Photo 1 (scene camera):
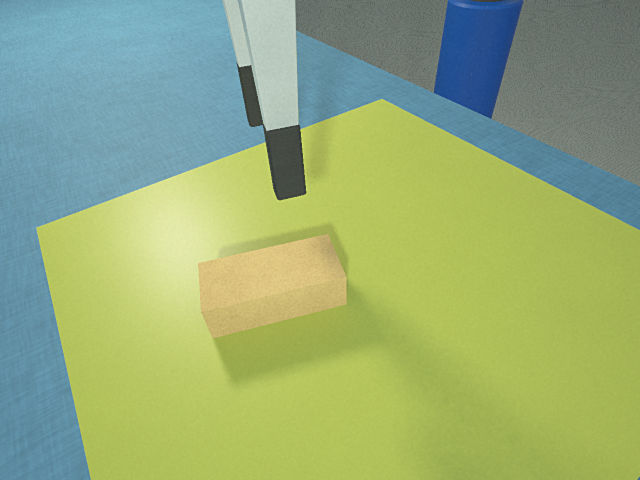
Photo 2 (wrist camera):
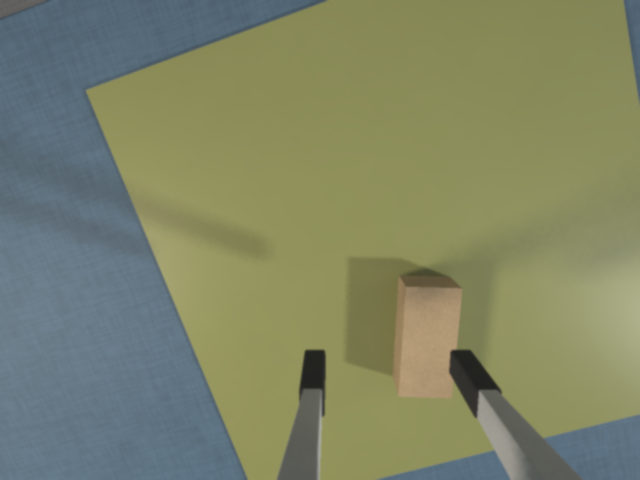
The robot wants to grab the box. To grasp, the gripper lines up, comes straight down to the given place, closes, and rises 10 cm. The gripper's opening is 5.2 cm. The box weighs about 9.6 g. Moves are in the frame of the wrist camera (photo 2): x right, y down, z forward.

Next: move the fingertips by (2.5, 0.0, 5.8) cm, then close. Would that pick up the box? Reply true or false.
true
